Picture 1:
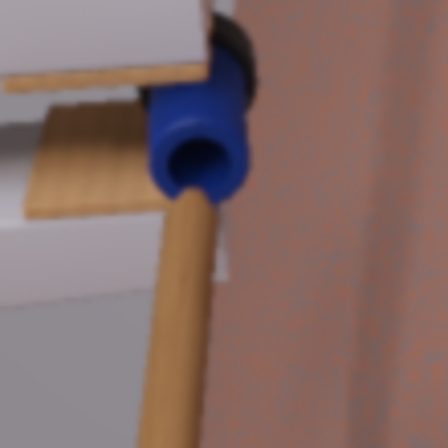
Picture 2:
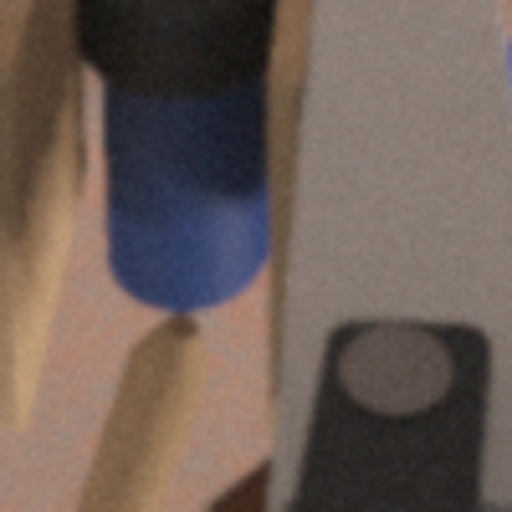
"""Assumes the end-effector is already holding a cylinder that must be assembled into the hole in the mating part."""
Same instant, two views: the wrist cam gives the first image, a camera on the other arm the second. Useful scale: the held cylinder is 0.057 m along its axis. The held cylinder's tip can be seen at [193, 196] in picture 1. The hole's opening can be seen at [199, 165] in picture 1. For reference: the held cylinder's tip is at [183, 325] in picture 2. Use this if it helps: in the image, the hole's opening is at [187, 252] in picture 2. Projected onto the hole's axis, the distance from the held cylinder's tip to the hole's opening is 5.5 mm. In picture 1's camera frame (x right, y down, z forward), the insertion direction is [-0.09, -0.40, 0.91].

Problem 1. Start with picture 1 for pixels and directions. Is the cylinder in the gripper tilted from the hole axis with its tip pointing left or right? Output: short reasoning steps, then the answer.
Tip at [193, 196]
20 mm back along its center line: [176, 366]
If it were straight, that would be at [195, 315]
The difference has a component of 20.8 px left
At about 11.66 px/mm, that's 20.8 / 11.66 = 1.8 mm
Its rear end leans asin(1.8 / 20) = 5° that way, so its tip points right
Answer: right
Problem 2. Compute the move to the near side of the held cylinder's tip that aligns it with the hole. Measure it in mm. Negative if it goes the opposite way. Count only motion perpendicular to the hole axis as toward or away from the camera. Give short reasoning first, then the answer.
Picture 1: tip at [193, 196], hole at [199, 165]
Picture 2: tip at [183, 325], hole at [187, 252]
Let g be the gap along the axis, d the offset away from picture 1's camera, and s the offset to the right in picture 1
s ≈ -0.6 mm
In picture 1 it looks 3.0 mm out along the axis: 0.49 g + 0.87 d = 3.0
In picture 2 it looks 4.3 mm out along the axis: 0.71 g - 0.04 d - 0.71 s = 4.3
Solving: g = 5.5 mm, d = 0.4 mm
Answer: +0.4
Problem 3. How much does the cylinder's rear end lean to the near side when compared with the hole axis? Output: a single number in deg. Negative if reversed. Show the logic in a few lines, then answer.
If it were straight, the cylinder would be seen about 30° from end-on
It's seen about 48° from end-on
Its rear end leans 48 - 30 = 18° to the far side, so its tip points to the near side
Answer: -18
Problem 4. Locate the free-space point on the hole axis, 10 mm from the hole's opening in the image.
[200, 217]
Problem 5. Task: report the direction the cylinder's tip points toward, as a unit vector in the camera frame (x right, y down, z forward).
[0.01, -0.66, 0.75]
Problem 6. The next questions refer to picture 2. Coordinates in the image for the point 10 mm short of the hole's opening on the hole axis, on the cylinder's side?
[189, 370]
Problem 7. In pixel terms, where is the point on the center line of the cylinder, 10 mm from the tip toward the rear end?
[139, 449]
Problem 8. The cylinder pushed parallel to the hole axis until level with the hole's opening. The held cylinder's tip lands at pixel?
[181, 259]
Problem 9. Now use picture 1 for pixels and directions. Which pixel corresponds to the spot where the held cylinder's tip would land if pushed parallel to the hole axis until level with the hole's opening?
[193, 168]
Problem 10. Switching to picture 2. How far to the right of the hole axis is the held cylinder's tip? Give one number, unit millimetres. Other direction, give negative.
-0.4
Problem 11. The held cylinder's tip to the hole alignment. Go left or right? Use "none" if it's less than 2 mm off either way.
none
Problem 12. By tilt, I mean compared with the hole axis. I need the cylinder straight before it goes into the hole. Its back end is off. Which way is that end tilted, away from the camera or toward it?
Toward the camera.
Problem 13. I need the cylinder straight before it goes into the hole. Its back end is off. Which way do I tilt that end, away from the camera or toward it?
Away from the camera.
